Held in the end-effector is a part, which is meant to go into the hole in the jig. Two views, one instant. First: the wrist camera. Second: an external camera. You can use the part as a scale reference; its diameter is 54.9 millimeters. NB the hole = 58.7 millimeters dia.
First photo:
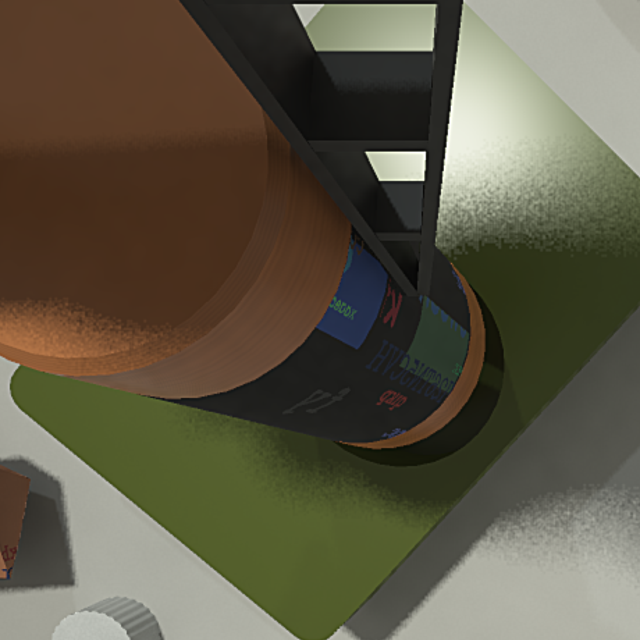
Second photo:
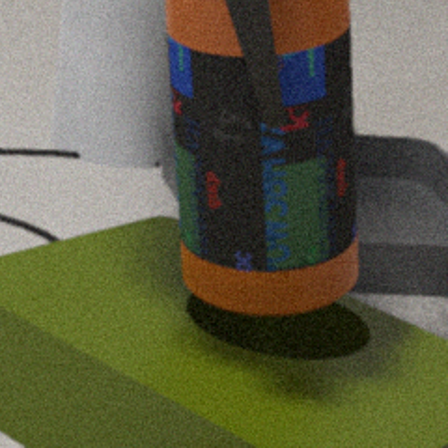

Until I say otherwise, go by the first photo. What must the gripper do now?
Tilt the part's back end 6° right and 10° toward the bottom of the picture, pivoting on its leading end. Shift the part 4 mm toward the bottom of the picture. Then push it straight in.
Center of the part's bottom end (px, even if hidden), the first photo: (383, 344)
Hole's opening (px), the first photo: (398, 362)
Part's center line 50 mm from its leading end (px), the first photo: (292, 290)
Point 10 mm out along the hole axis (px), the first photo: (389, 361)
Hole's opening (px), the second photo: (277, 319)
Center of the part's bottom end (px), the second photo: (269, 276)
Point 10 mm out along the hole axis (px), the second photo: (281, 290)
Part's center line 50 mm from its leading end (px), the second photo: (262, 133)
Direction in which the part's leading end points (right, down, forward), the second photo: [0.12, 0.94, 0.33]
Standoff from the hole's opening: 14 mm
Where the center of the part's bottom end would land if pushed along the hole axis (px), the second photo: (263, 317)
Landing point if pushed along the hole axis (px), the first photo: (396, 346)
